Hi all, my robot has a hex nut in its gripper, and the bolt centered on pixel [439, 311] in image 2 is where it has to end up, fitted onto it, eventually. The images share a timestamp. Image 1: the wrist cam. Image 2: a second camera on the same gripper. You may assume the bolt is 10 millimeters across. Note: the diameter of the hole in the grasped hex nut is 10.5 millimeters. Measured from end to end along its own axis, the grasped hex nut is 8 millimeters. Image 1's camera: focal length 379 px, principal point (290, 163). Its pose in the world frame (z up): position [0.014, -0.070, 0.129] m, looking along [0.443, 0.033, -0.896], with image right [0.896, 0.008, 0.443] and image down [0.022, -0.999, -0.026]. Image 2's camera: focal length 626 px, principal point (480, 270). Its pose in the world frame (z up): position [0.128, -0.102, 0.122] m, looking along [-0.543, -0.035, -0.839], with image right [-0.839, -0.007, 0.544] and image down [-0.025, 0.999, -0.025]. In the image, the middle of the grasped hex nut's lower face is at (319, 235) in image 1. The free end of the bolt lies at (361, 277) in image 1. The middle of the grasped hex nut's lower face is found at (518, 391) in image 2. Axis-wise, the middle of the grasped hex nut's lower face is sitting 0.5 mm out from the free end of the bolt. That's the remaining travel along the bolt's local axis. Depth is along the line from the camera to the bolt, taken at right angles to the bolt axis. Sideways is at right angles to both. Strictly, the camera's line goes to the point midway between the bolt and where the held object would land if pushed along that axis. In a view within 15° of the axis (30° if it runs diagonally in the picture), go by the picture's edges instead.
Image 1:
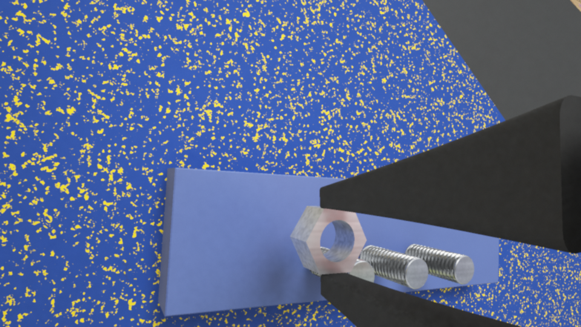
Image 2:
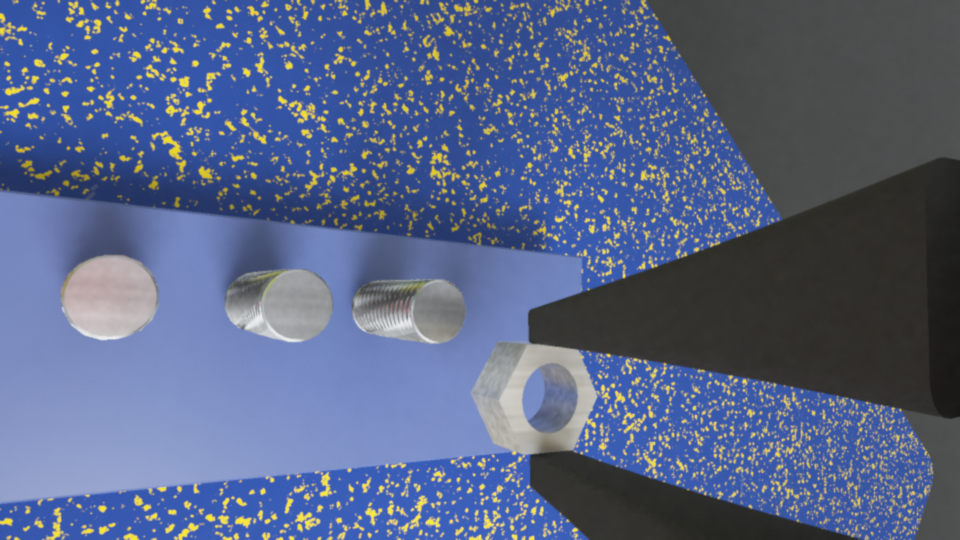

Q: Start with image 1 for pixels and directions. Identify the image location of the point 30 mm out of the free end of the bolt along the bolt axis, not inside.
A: (446, 311)
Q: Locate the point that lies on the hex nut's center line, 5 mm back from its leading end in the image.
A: (329, 238)
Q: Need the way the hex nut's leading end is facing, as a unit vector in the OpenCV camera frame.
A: [-0.47, 0.01, 0.88]
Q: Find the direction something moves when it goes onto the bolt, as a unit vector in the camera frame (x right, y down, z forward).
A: [-0.44, 0.03, 0.90]
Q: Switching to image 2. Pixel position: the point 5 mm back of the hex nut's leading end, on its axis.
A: (536, 395)
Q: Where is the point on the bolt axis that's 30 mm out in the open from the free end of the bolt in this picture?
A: (572, 320)
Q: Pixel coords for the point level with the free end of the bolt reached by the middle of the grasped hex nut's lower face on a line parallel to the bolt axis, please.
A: (517, 390)
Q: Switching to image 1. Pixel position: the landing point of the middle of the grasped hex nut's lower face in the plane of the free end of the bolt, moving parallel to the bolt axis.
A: (318, 235)
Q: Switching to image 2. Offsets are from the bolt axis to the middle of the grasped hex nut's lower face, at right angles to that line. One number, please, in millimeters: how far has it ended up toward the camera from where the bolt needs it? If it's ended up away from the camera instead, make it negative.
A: -16.6 mm
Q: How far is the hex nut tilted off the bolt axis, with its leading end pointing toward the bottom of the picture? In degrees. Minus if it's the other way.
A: 0
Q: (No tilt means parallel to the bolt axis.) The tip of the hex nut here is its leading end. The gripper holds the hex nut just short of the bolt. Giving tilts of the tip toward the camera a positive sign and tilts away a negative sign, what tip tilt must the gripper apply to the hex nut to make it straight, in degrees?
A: +2°
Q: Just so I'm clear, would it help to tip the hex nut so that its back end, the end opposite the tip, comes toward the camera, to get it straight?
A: No
